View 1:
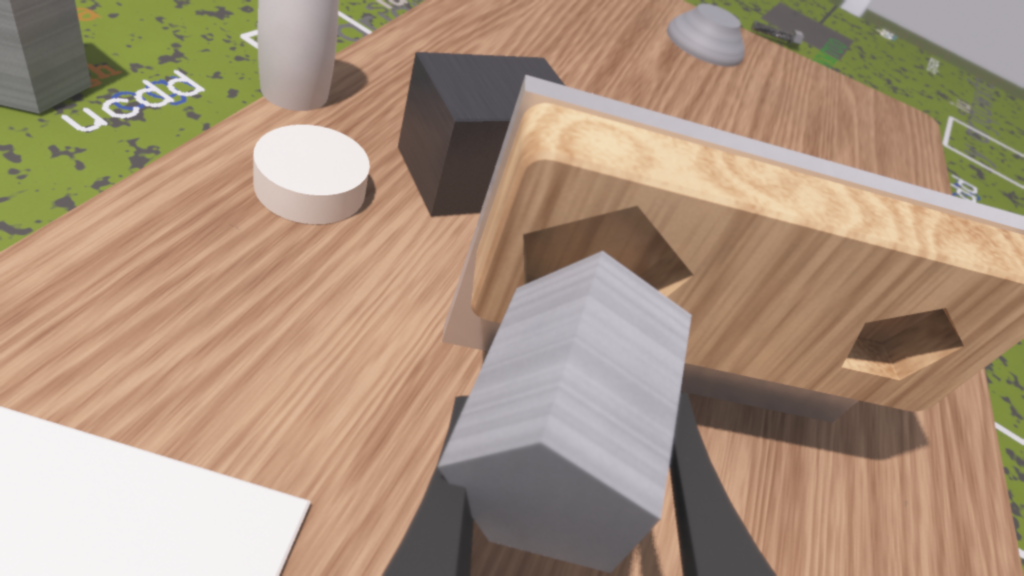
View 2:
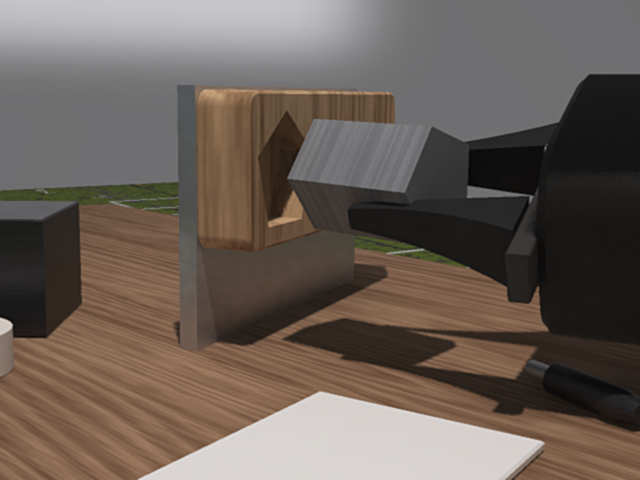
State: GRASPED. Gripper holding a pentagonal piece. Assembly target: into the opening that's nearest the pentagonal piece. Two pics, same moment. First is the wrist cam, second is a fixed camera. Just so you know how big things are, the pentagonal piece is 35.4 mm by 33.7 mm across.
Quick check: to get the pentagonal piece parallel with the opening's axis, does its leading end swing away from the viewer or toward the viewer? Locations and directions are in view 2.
toward
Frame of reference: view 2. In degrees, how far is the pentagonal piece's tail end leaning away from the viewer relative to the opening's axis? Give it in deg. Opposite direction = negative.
-15
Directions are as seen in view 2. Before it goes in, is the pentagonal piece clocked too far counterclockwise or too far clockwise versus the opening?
counterclockwise
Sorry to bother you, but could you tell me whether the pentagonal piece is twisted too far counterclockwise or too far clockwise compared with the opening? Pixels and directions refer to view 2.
Counterclockwise
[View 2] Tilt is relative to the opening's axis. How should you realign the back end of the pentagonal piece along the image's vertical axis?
Tilt it up
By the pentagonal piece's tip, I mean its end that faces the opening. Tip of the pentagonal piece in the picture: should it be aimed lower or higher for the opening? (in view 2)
lower
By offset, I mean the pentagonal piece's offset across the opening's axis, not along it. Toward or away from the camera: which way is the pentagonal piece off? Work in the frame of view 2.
Toward the camera
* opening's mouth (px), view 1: [599, 275]
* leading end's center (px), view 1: [600, 321]
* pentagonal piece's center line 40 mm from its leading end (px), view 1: [552, 488]
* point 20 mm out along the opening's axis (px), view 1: [605, 344]
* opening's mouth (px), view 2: [286, 172]
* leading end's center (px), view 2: [325, 172]
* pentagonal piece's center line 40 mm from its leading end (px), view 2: [429, 184]
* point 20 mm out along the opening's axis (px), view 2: [341, 175]
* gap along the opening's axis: 14.9 mm
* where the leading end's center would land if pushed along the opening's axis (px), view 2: [284, 170]
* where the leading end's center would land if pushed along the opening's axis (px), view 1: [596, 271]
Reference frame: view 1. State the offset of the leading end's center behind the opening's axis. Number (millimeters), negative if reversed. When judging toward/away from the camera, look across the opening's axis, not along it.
-1.3
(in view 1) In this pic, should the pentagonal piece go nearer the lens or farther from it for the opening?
Farther
